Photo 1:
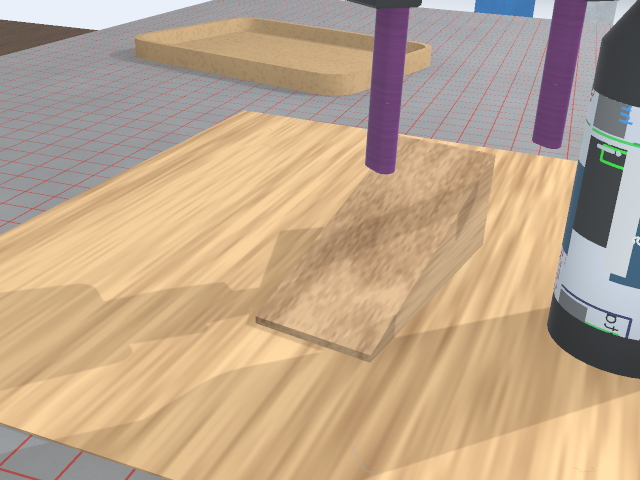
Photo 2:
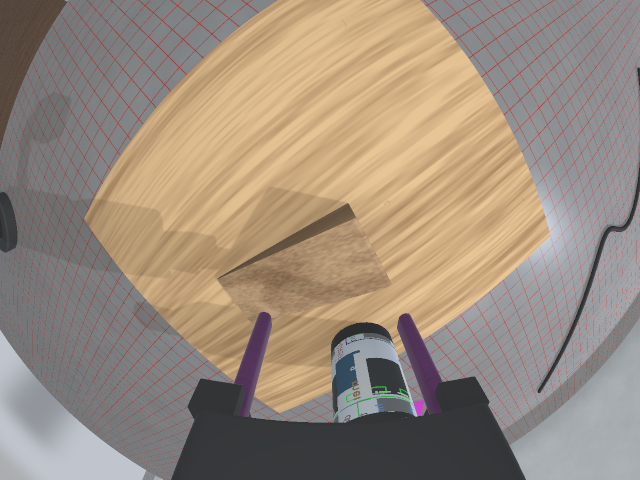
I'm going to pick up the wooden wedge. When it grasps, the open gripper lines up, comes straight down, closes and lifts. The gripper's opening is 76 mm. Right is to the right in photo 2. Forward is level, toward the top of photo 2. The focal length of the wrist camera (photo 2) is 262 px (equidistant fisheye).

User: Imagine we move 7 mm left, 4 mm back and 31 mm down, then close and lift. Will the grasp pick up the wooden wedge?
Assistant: No

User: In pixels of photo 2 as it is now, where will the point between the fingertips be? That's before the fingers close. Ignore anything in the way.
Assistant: (323, 301)

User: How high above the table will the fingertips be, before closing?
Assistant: 24 mm
